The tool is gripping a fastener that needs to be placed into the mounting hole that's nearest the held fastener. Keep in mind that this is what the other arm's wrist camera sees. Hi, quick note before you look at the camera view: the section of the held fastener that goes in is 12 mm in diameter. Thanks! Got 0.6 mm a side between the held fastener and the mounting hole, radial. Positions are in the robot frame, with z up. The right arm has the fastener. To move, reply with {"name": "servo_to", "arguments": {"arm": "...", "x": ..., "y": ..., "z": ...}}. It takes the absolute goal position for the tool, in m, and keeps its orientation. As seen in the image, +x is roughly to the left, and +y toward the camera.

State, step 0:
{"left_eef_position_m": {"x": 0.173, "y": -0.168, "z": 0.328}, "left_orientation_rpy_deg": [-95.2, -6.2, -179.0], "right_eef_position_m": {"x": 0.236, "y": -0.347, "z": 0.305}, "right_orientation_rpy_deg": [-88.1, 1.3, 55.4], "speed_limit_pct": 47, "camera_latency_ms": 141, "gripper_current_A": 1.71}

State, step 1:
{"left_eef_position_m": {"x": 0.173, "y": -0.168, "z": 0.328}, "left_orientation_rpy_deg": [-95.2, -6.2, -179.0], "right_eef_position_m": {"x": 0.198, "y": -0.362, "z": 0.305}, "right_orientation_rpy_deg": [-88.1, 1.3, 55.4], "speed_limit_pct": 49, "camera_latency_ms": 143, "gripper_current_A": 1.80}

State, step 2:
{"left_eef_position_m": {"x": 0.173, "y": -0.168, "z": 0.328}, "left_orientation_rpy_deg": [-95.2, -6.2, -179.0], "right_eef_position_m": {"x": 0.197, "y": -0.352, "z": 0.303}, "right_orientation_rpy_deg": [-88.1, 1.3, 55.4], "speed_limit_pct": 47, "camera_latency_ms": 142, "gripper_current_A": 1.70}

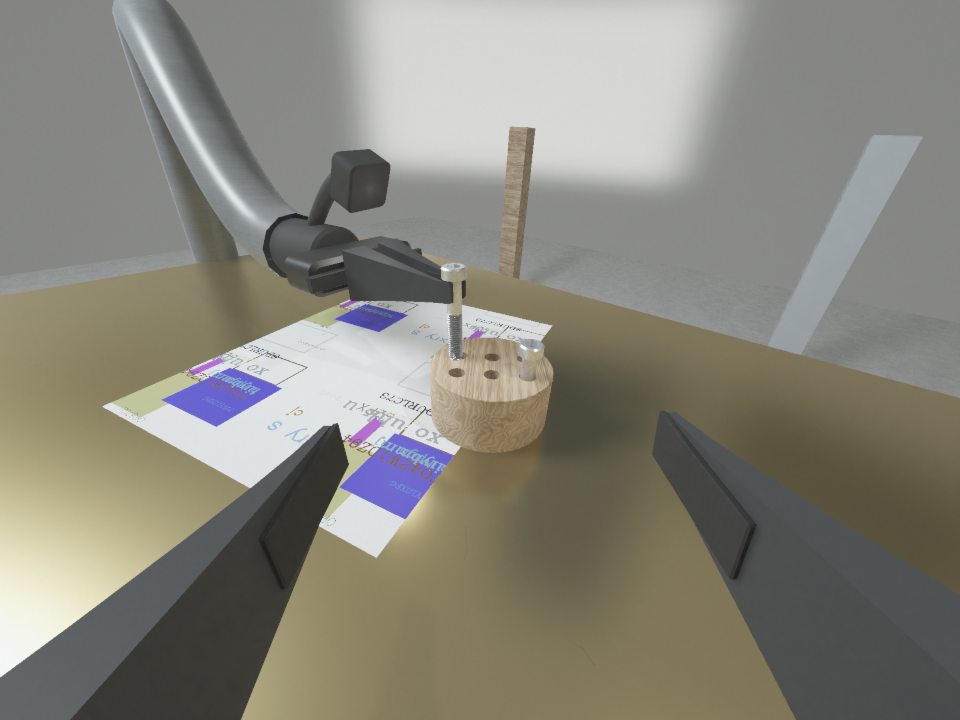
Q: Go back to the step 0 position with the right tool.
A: {"name": "servo_to", "arguments": {"arm": "right", "x": 0.236, "y": -0.347, "z": 0.305}}
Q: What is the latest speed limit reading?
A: 47%
